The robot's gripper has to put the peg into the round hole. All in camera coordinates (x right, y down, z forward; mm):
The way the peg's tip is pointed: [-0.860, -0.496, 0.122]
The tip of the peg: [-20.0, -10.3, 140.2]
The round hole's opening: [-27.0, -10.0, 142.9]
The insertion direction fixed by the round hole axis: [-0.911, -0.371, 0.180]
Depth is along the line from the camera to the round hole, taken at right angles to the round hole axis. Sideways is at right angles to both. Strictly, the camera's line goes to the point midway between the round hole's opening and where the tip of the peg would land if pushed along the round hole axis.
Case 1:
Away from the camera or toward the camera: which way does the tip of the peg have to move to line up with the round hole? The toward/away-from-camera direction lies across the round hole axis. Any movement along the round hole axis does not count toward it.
away
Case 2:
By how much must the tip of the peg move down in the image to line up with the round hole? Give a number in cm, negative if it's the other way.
0.29
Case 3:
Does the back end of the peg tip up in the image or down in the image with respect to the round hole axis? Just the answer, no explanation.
down
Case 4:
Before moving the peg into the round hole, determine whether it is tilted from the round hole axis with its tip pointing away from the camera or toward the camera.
toward
